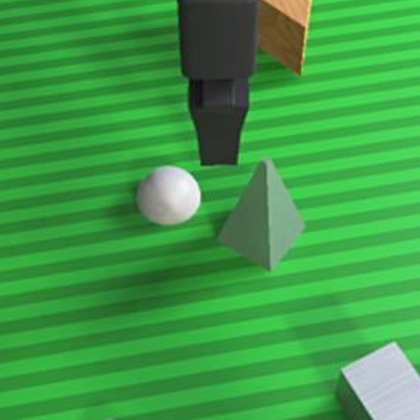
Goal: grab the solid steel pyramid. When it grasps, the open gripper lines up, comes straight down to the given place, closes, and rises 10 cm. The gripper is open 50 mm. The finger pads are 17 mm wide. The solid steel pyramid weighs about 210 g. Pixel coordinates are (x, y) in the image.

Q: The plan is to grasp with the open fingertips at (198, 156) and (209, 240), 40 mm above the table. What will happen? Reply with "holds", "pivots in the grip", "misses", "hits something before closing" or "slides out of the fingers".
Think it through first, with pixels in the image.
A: Way in: clear.
Between the pads: nothing. They close 11 mm to the side of it.
Answer: misses
